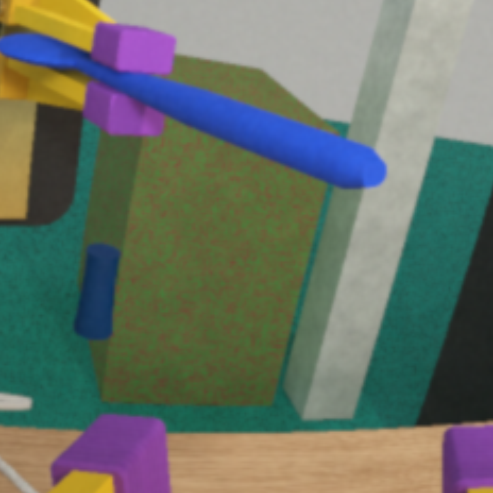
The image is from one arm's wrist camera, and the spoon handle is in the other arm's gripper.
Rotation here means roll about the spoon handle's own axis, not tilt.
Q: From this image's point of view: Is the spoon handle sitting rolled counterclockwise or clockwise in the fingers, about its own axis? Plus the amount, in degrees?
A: counterclockwise, 6 deg
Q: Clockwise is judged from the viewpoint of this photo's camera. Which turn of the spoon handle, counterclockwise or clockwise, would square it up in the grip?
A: clockwise
